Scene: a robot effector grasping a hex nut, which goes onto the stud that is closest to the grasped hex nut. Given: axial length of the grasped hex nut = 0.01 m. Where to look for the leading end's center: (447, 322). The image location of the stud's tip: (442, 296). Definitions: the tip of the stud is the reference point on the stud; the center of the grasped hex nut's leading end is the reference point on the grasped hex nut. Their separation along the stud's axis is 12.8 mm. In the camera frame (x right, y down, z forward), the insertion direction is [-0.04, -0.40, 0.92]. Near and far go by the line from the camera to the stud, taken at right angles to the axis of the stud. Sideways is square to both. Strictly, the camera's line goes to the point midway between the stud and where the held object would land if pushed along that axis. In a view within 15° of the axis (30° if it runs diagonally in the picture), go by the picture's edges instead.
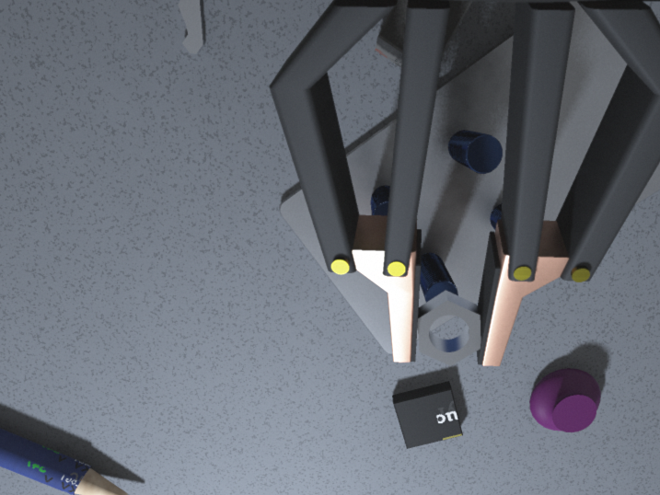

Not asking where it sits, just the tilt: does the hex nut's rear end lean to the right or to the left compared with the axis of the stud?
Left
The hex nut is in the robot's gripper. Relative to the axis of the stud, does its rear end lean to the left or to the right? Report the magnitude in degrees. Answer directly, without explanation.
5° left
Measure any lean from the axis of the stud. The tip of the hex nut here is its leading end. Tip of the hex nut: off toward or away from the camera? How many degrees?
Away, 3°
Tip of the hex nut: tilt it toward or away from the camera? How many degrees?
Toward, 3°
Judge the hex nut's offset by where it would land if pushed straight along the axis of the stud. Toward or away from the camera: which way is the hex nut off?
Away from the camera
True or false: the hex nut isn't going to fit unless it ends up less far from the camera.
True
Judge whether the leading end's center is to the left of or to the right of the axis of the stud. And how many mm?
1.5 mm left
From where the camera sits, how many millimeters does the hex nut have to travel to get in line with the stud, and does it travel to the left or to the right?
1.5 mm, to the right
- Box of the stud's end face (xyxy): [425, 281, 458, 312]
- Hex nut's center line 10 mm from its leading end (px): (449, 333)
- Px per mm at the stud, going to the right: 2.9
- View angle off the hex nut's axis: 22°
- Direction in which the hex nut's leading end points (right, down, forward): [0.06, -0.38, 0.92]
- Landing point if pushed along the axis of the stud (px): (441, 307)
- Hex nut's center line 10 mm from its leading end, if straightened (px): (452, 334)
